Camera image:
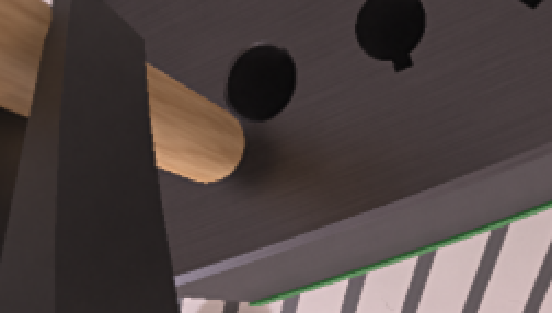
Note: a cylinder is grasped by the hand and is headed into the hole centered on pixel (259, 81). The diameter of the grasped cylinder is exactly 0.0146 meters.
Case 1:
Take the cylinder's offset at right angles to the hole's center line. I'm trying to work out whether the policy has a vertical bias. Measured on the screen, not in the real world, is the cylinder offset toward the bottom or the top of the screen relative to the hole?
Bottom
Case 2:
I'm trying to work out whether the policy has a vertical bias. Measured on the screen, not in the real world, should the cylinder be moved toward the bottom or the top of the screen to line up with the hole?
Top
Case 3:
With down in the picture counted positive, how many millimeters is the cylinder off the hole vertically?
15.1 mm
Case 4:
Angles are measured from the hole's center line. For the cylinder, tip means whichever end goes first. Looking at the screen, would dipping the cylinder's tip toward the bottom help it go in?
No
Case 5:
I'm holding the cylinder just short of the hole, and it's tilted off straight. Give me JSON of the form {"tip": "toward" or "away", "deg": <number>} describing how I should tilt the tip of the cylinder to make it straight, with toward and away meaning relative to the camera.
{"tip": "toward", "deg": 10}
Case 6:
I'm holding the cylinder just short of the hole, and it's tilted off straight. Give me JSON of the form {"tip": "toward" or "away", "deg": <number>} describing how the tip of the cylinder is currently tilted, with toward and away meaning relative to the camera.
{"tip": "away", "deg": 10}
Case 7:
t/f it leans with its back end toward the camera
true
